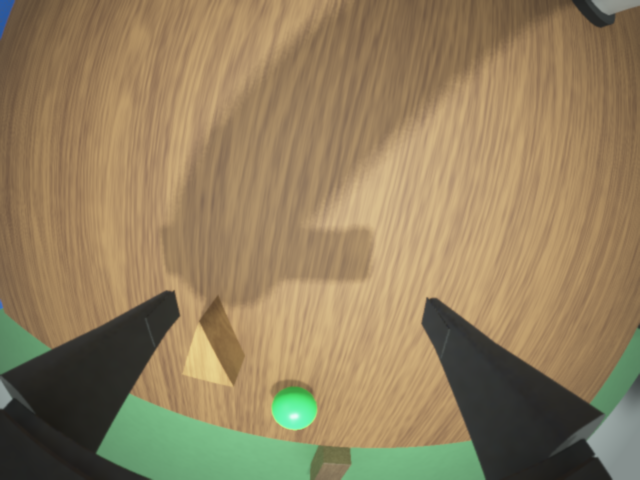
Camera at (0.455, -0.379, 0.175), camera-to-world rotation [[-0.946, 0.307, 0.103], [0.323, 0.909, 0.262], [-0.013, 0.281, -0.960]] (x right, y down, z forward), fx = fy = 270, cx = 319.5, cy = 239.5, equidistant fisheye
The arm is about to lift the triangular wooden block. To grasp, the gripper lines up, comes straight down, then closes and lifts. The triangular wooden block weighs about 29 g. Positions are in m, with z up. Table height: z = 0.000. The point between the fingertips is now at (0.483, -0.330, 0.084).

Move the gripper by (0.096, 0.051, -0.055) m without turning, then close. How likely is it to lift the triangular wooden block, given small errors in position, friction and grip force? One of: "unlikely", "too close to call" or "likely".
likely

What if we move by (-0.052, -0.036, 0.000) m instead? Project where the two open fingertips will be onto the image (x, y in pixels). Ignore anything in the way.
(250, 177) and (518, 190)

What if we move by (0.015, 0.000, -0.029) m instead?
(181, 283) and (377, 290)

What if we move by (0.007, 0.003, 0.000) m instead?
(170, 311) and (409, 320)

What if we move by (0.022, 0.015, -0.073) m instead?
(212, 277) and (360, 281)

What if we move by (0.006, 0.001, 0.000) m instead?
(169, 308) and (409, 318)

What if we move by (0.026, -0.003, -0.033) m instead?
(168, 280) and (353, 288)

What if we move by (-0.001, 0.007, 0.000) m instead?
(188, 317) and (428, 323)

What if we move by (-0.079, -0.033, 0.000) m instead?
(326, 159) and (557, 183)
